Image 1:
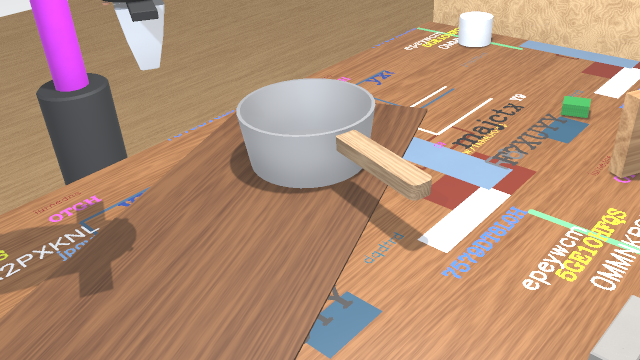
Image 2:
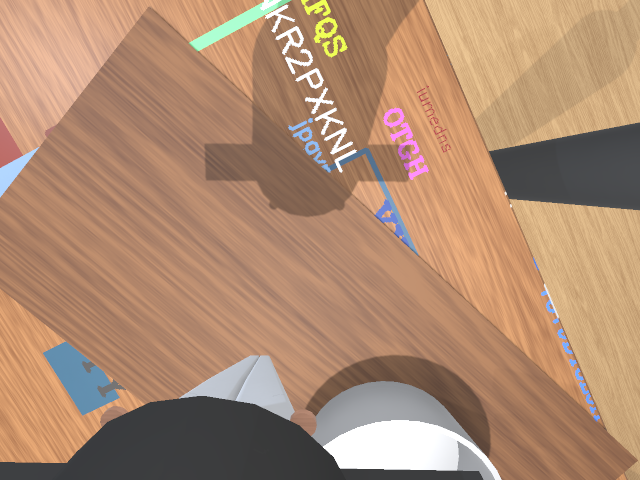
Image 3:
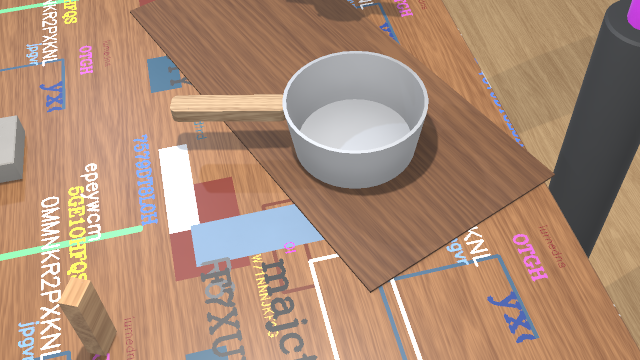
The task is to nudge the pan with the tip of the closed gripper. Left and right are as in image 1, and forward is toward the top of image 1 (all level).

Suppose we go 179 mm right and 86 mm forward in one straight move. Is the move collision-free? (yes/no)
yes
